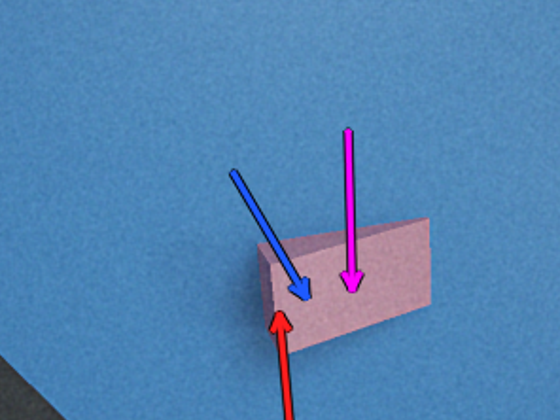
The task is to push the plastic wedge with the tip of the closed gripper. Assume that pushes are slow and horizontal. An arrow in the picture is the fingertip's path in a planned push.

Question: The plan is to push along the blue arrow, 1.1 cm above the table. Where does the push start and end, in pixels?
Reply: From (233, 172) to (306, 296)

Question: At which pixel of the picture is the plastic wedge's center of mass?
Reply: (328, 284)

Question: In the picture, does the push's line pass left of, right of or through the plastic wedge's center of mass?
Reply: Left of it

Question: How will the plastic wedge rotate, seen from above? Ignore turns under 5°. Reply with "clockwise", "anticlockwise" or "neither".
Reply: anticlockwise
